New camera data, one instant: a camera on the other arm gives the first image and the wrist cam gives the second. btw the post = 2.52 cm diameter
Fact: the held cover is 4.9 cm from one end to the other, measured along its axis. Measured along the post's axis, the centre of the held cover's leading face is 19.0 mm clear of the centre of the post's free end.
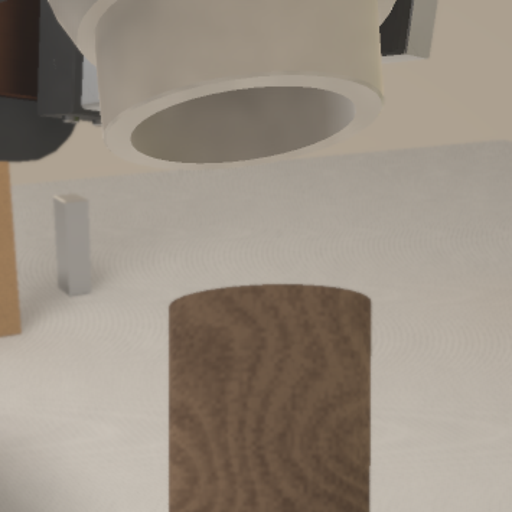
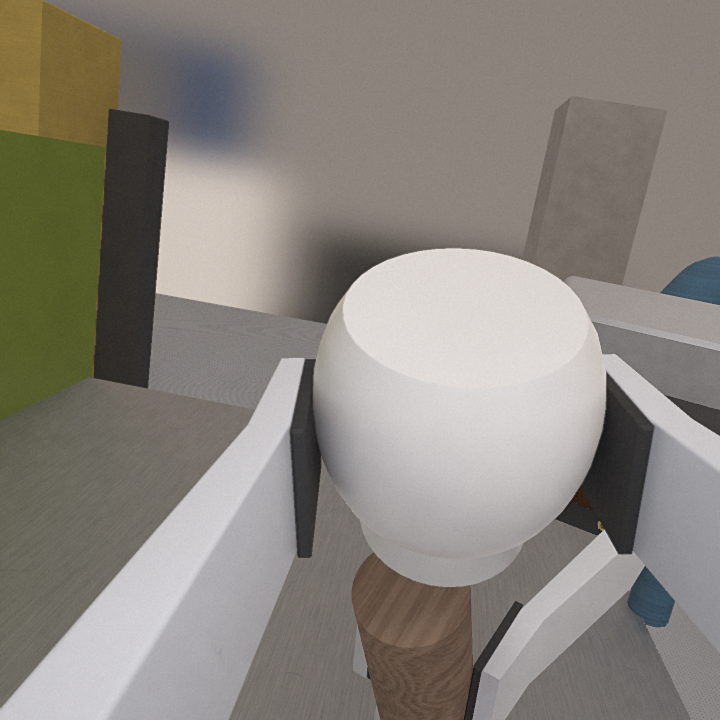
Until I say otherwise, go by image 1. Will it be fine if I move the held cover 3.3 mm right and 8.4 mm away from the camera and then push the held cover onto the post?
No. Tilt the held cover's rear end 4.9° right and 3.9° away from the camera, pivoting on its leading end. Then make that move, and push it straight on.
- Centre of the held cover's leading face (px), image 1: (241, 129)
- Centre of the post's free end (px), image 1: (268, 306)
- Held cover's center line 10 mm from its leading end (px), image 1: (234, 40)
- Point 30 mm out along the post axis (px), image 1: (269, 64)
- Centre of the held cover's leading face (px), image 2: (442, 513)
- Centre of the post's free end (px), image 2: (410, 589)
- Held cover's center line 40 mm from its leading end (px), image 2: (458, 355)
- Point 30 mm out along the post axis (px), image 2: (398, 499)
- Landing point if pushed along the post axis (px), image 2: (445, 568)
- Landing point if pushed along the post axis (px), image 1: (241, 292)
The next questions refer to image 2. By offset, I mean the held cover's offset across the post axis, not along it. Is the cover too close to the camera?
No.
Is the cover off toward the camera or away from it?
away
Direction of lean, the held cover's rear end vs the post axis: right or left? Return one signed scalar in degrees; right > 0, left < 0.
6.2
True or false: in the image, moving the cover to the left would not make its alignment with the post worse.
True
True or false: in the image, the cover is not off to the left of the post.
True
